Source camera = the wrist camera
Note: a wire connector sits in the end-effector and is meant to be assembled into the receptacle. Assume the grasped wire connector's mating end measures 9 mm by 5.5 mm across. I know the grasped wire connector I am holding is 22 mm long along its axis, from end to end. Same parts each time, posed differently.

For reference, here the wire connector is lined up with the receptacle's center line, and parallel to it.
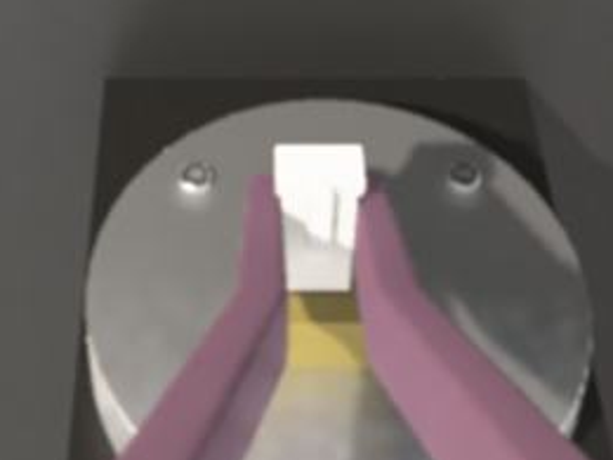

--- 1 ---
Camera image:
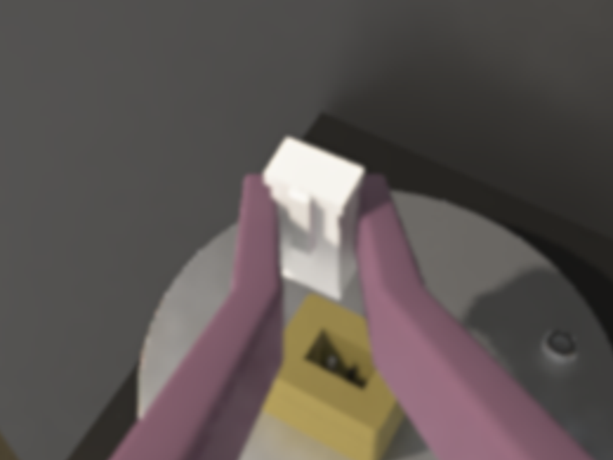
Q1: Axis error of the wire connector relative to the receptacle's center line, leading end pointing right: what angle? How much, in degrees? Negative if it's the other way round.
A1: 3.1
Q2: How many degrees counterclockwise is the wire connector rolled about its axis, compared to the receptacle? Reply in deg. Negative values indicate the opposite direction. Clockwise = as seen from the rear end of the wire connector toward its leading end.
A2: 1.6
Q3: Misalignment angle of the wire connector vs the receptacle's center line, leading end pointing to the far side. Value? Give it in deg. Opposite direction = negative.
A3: 4.4
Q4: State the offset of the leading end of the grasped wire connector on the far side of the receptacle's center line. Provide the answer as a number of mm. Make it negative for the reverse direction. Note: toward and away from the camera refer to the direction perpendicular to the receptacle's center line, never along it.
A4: 1.9
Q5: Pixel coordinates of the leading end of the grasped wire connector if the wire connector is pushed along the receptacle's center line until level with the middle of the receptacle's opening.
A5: x=312, y=343

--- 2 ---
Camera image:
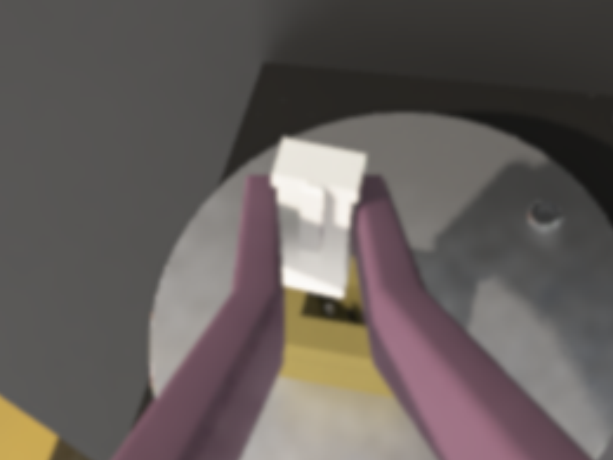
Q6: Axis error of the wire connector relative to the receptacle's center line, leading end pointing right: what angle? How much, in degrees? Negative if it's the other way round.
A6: -13.3
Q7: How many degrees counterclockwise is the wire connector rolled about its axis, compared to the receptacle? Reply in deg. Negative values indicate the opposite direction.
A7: 3.2
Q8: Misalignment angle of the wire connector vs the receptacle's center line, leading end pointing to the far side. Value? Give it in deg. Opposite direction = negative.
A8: -0.7
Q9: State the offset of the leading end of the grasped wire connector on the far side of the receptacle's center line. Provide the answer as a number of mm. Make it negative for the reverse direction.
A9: -0.8
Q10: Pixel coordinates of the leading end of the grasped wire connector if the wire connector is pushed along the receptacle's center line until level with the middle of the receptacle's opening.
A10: x=325, y=311
